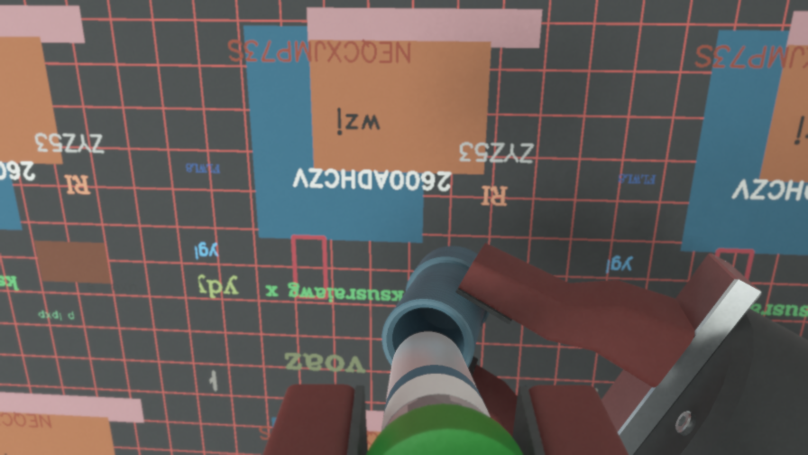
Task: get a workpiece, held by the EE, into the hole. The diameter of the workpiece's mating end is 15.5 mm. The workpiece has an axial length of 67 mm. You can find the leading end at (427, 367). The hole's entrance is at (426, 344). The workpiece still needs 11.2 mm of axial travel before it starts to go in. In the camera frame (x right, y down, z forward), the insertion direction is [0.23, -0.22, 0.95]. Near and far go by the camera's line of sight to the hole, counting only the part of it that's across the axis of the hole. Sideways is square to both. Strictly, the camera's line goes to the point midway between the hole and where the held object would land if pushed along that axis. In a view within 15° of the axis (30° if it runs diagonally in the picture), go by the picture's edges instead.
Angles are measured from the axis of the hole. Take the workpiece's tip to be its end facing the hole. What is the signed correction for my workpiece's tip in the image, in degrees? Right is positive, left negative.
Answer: 6°
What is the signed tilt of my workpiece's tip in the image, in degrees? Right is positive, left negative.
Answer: -6°
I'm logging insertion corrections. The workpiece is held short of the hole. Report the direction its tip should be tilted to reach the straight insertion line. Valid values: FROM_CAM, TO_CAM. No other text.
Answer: TO_CAM
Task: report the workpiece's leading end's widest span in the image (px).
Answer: 65 px
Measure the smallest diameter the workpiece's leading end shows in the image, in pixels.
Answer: 64 px
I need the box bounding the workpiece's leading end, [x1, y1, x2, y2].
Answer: [395, 334, 460, 399]
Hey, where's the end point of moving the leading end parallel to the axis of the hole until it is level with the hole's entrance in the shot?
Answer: (437, 345)
